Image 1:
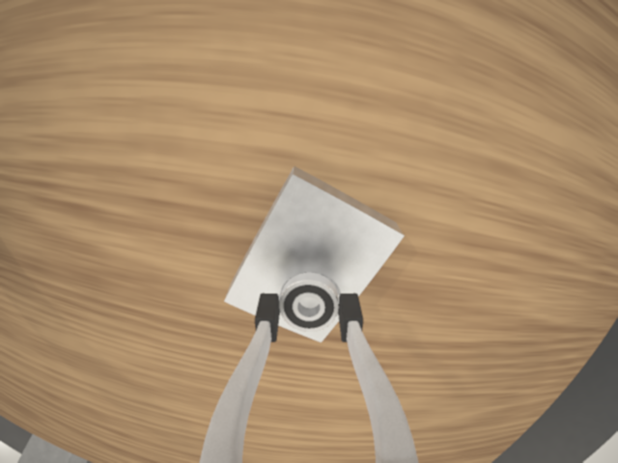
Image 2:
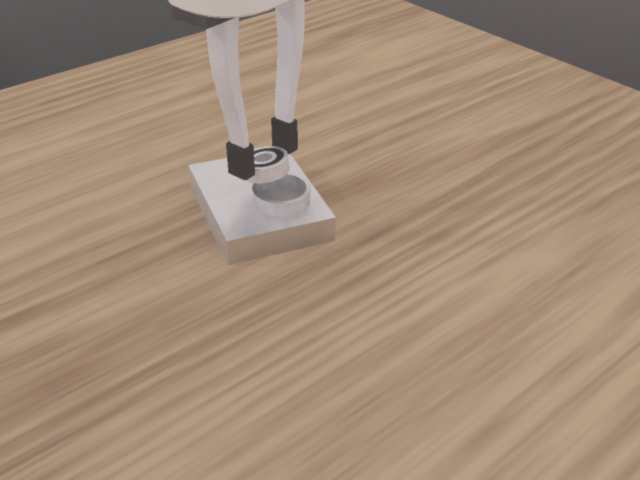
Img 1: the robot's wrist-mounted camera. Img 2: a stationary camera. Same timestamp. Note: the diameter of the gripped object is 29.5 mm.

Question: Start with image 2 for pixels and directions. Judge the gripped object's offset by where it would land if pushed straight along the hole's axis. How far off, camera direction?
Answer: 7.6 mm too far from the camera.

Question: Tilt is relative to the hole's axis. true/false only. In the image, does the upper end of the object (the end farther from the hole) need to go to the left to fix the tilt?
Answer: false

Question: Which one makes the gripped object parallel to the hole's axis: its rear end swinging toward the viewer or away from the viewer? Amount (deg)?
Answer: Toward, 4 degrees

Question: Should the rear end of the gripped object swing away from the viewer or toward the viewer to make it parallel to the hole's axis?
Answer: Toward
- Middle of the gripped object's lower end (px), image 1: [309, 298]
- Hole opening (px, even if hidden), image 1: [310, 308]
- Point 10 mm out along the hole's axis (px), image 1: [310, 319]
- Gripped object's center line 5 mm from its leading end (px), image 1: [309, 303]
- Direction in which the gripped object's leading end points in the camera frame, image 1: [0.05, -0.27, 0.96]
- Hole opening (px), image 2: [281, 187]
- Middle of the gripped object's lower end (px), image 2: [266, 171]
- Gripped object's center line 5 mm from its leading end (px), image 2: [264, 163]
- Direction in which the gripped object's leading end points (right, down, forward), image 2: [0.14, 0.83, 0.54]
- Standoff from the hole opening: 6.8 mm
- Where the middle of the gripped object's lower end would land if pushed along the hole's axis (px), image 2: [266, 180]
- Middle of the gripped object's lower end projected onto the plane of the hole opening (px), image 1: [309, 291]
